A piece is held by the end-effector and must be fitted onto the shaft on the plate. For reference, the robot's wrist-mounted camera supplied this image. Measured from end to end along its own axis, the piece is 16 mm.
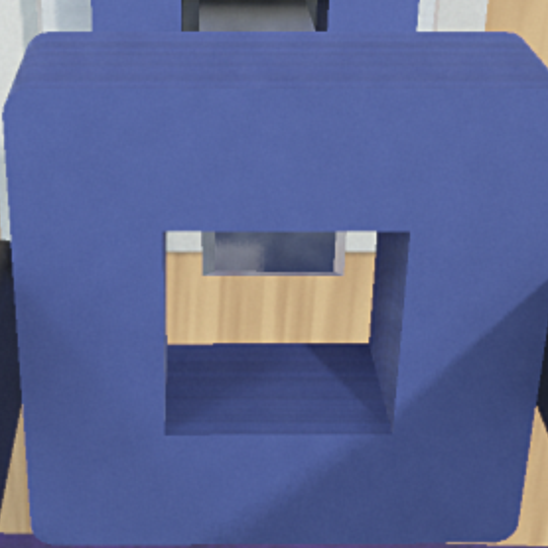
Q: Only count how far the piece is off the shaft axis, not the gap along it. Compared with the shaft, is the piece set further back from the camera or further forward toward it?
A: Further forward
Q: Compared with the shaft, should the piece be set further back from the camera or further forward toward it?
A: Further back
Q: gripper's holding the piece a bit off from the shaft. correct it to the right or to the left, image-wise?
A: to the right
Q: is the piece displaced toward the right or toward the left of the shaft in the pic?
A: toward the left
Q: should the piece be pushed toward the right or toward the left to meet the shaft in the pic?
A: toward the right
